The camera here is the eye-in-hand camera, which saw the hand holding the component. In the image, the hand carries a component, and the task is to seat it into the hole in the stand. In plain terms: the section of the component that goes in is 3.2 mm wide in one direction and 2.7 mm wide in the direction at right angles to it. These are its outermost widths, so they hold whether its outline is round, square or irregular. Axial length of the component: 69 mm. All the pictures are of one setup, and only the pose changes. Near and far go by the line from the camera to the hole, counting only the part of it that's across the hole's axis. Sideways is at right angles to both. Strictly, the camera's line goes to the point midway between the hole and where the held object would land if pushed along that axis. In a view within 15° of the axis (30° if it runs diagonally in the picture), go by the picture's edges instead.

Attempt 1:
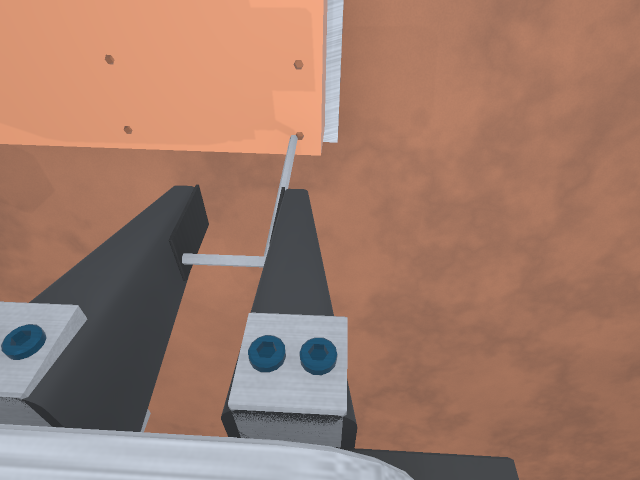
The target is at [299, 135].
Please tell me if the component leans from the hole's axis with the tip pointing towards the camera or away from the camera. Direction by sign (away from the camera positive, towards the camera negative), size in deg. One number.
-9
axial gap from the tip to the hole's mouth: 3 mm

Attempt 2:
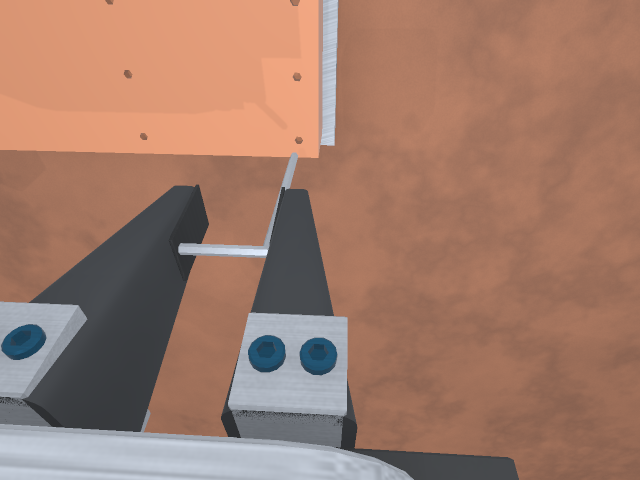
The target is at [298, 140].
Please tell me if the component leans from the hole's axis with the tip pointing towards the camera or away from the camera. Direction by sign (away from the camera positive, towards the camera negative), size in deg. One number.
0
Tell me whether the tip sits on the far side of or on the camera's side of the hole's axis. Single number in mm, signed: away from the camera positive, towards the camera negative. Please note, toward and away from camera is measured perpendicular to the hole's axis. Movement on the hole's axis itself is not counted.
0
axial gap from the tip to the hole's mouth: 18 mm

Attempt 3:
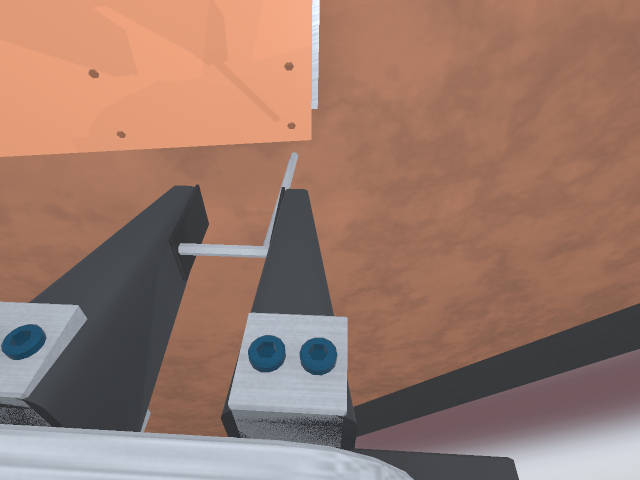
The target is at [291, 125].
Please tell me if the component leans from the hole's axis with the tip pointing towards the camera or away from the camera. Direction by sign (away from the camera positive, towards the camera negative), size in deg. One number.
19
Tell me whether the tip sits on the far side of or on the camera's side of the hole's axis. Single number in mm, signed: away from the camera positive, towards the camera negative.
2
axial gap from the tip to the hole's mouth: 17 mm

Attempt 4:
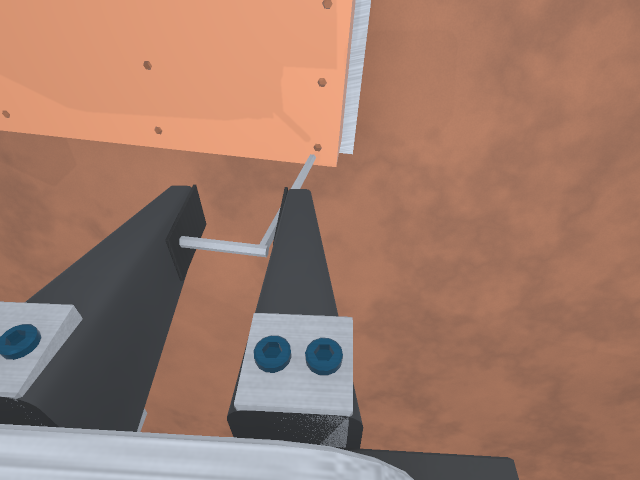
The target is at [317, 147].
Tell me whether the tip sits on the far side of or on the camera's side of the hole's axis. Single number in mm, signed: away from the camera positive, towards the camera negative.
1
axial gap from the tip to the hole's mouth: 10 mm

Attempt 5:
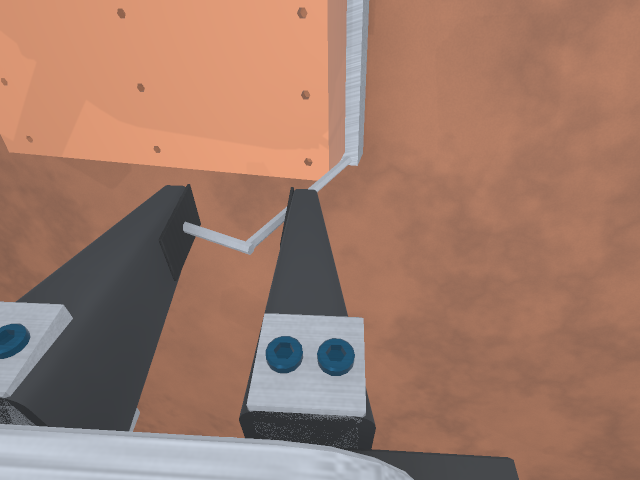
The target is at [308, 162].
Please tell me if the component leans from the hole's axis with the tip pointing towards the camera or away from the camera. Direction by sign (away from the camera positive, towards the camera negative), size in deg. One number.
-7
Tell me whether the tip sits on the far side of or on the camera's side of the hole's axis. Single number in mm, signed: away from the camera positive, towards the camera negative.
-11
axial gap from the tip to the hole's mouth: 0 mm

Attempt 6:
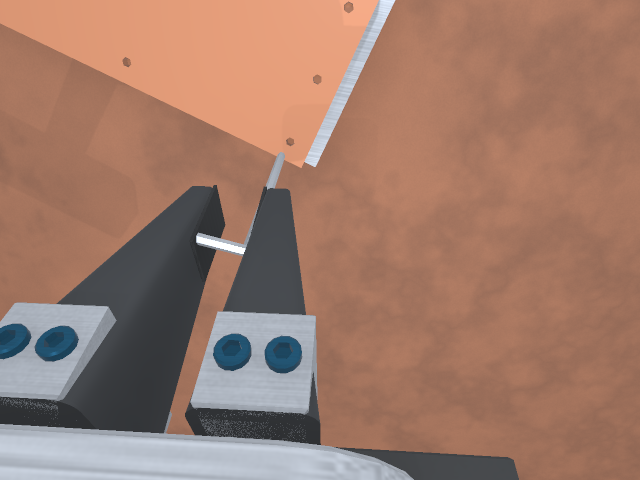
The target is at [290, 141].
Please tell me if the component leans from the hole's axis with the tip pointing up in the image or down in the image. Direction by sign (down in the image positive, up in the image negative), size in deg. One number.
-9
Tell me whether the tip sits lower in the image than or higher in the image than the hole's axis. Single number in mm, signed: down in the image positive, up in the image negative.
4
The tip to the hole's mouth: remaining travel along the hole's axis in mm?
Hard to tell from nearly end-on: roughly 0 to 16 mm. A look from the side would help.
